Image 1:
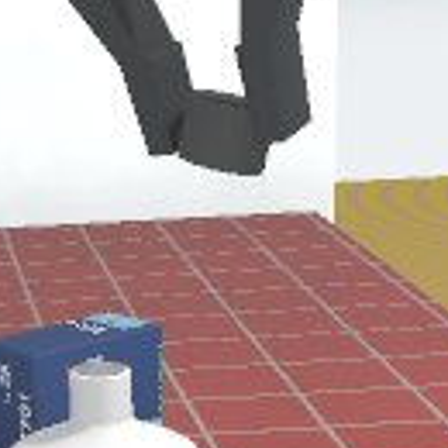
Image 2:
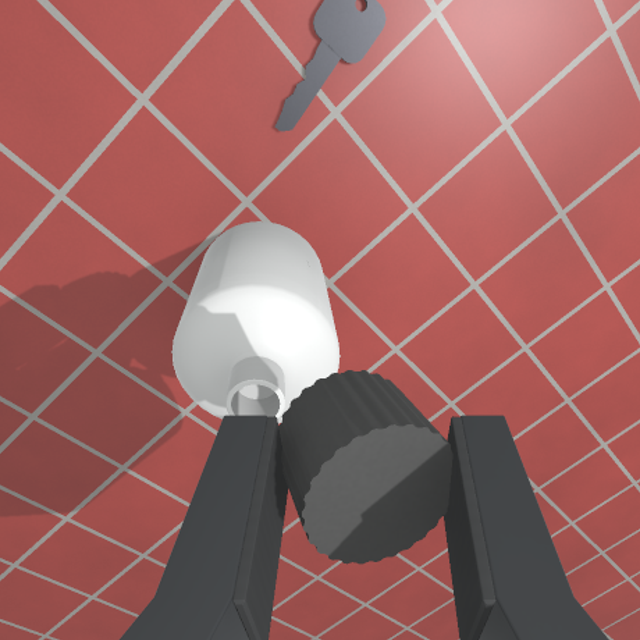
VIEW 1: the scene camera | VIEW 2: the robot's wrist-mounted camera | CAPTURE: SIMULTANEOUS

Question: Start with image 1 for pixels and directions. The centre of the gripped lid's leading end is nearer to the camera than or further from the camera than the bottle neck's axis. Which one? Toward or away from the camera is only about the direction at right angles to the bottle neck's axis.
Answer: Further

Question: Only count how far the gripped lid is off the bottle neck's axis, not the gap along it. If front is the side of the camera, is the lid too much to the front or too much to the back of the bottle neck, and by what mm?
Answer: Too much to the back, 14 mm.

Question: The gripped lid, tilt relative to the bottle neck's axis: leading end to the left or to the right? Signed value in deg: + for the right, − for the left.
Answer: -13

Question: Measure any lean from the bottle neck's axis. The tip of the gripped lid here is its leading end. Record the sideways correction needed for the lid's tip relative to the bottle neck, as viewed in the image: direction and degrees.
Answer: Right, 13°

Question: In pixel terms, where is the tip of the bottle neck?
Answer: [100, 370]

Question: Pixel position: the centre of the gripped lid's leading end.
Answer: [219, 163]

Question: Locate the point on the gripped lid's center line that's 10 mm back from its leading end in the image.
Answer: [229, 124]

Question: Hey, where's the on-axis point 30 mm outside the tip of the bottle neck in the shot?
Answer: [97, 254]

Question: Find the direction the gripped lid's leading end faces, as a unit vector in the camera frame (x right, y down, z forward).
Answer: [-0.19, 0.92, 0.33]

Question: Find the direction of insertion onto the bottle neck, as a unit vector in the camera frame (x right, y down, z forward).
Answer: [0.04, 0.96, 0.29]

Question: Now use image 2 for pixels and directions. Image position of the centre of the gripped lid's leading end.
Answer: [345, 433]

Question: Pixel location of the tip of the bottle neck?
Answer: [255, 404]

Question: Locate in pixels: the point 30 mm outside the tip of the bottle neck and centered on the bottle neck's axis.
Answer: [250, 485]

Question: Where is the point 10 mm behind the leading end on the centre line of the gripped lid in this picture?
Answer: [367, 470]

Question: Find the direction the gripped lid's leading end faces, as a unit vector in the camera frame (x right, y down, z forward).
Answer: [-0.35, -0.39, 0.85]

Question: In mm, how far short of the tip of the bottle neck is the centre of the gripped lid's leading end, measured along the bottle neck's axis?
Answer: 50 mm

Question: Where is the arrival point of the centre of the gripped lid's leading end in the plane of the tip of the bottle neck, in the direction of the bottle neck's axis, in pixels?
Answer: [321, 304]

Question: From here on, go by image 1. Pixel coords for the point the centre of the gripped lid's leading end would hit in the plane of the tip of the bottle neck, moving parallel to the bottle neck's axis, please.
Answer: [220, 353]

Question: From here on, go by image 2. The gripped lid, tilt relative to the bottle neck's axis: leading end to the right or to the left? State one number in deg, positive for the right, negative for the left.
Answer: -12

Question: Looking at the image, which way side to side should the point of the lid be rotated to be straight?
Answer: Right

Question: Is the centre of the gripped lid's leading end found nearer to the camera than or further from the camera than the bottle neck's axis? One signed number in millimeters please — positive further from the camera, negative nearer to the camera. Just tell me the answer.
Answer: -29

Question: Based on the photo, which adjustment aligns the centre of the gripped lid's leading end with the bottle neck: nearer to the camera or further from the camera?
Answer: Further

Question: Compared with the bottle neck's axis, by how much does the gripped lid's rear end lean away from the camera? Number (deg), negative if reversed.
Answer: -6
